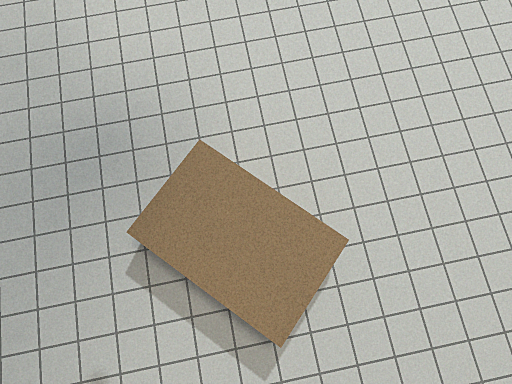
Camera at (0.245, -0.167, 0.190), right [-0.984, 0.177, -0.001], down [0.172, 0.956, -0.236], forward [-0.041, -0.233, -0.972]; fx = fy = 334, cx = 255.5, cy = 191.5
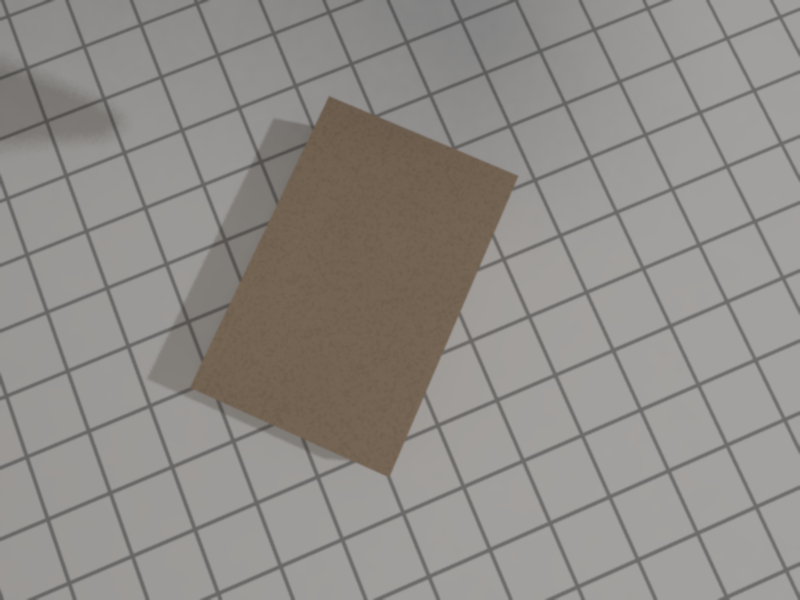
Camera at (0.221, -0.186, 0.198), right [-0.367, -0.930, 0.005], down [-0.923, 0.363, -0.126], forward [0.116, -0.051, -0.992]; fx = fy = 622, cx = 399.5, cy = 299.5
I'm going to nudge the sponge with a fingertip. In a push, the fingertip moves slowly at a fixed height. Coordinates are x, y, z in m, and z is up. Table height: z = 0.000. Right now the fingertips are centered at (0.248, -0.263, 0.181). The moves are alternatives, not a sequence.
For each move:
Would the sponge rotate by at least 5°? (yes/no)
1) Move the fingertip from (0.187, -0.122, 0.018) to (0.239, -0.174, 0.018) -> no
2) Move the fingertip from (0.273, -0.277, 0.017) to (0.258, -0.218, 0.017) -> no
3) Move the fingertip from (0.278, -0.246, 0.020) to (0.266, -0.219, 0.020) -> no
